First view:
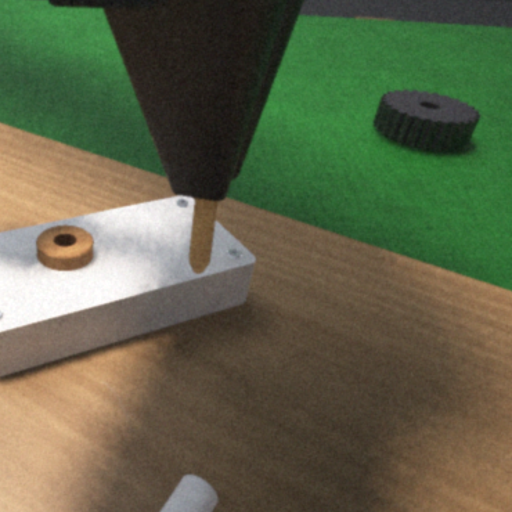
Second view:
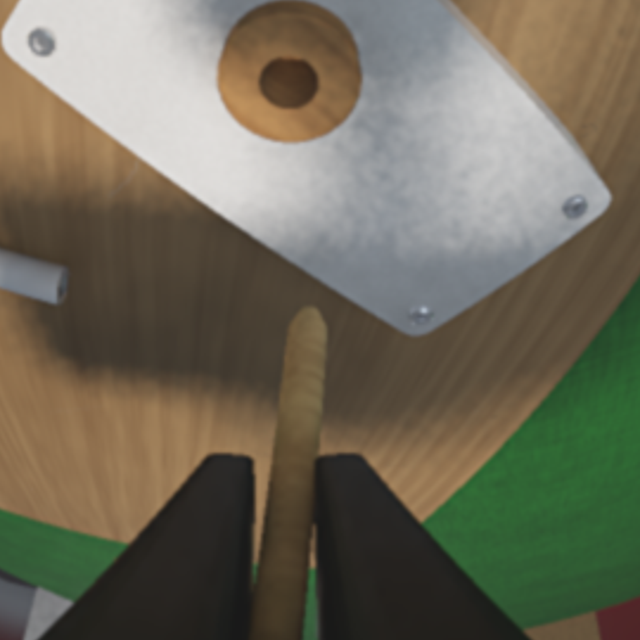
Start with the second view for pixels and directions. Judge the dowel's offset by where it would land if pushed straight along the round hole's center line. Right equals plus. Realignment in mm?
-4 mm

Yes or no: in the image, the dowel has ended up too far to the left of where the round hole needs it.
No

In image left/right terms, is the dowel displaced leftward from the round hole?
No

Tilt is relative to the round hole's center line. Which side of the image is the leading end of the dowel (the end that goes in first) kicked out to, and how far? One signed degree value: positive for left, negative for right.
-3°

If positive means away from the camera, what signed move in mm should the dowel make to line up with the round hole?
-39 mm

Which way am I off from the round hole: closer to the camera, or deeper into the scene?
Deeper into the scene.
